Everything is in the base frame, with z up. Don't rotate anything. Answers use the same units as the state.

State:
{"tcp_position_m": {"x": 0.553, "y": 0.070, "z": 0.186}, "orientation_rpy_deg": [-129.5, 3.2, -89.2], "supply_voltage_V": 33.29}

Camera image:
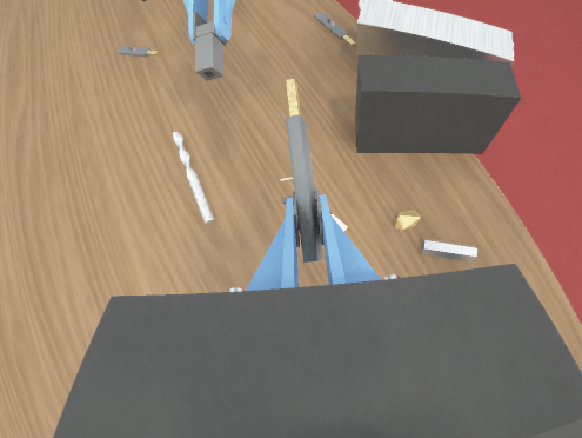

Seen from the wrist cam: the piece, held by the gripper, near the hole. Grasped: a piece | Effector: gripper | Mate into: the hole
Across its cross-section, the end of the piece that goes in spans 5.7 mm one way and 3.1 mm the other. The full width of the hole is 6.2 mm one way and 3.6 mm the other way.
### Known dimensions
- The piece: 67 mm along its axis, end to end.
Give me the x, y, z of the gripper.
{"x": 0.553, "y": 0.070, "z": 0.186}
